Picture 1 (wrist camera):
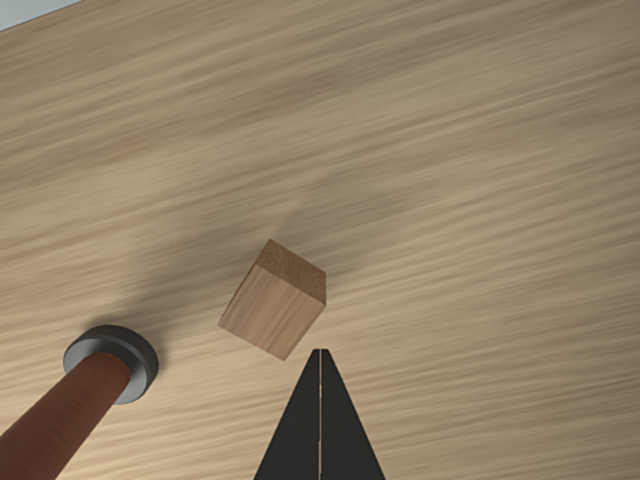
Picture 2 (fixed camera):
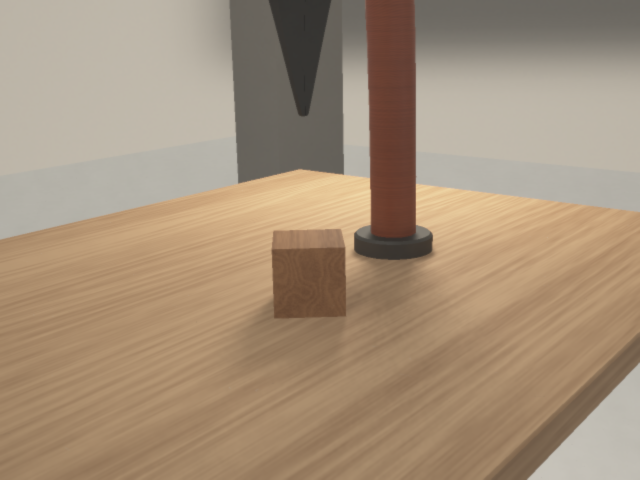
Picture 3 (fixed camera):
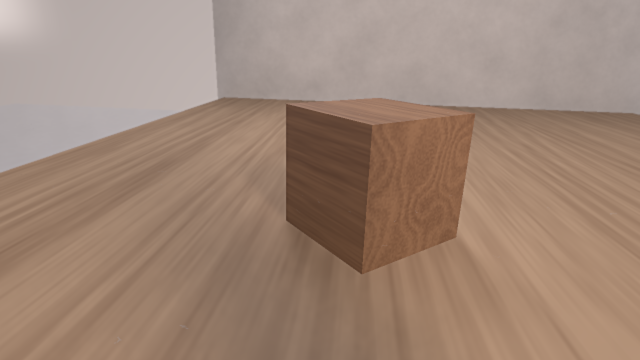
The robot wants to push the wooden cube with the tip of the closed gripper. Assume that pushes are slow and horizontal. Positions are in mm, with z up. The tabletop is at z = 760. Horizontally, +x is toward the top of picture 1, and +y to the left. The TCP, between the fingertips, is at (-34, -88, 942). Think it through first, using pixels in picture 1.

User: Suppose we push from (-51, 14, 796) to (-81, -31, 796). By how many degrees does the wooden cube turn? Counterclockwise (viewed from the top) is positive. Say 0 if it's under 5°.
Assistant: Center of mass: (276, 296)
Path: (201, 255) to (257, 287)
The line of the push goes through the center of mass.
That leaves almost no lever to turn it.
Answer: 0
